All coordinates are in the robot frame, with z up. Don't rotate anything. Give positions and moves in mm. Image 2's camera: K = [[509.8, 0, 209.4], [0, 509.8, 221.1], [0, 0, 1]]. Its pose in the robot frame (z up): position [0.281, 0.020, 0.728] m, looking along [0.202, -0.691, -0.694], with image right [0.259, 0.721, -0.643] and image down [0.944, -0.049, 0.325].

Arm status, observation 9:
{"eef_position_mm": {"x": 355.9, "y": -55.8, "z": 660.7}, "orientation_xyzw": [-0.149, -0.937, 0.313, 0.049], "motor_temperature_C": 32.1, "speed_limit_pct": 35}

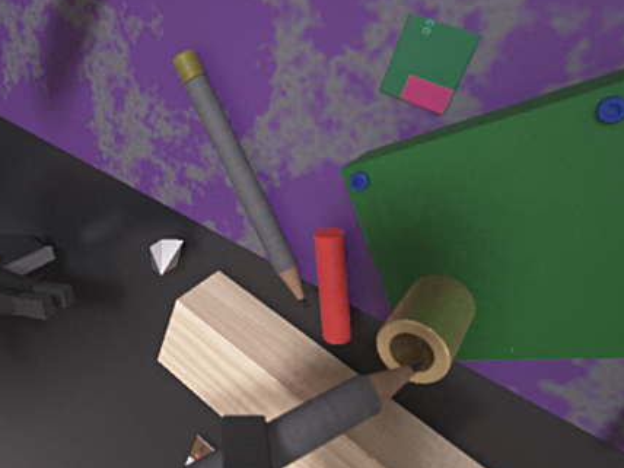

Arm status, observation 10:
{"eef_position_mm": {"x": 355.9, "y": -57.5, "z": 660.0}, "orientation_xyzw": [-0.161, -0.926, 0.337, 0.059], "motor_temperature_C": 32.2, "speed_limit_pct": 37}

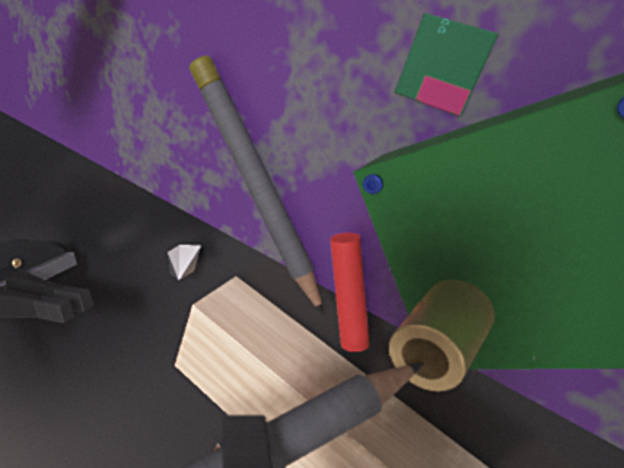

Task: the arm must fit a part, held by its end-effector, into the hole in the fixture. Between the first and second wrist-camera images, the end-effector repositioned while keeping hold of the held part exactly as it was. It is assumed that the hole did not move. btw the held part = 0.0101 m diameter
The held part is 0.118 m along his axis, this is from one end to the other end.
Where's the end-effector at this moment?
{"x": 355.9, "y": -57.5, "z": 660.0}
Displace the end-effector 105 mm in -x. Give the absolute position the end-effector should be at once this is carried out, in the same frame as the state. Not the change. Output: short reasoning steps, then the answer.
Now at {"x": 355.9, "y": -57.5, "z": 660.0}
Move by {"x": -105.0, "y": 0.0, "z": 0.0}
x: 355.9 - 105.0 = 250.9
y: -57.5 + 0.0 = -57.5
z: 660.0 + 0.0 = 660.0
=> {"x": 250.9, "y": -57.5, "z": 660.0}
